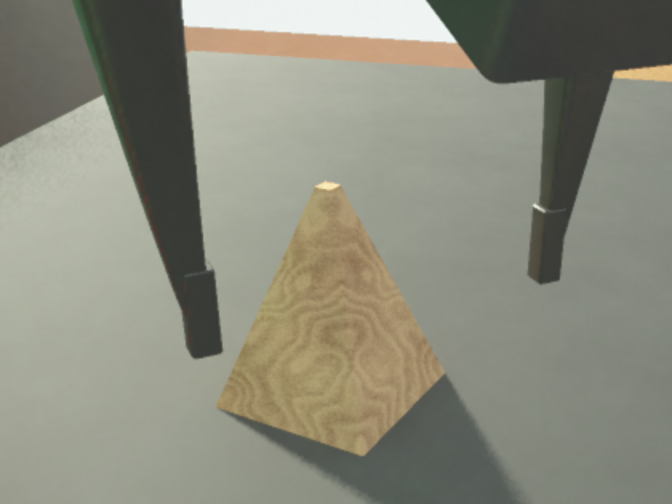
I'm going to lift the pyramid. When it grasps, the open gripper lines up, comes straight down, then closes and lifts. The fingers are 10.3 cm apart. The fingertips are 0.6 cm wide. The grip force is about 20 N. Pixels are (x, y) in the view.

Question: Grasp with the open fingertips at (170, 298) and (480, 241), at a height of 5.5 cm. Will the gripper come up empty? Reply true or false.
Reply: true
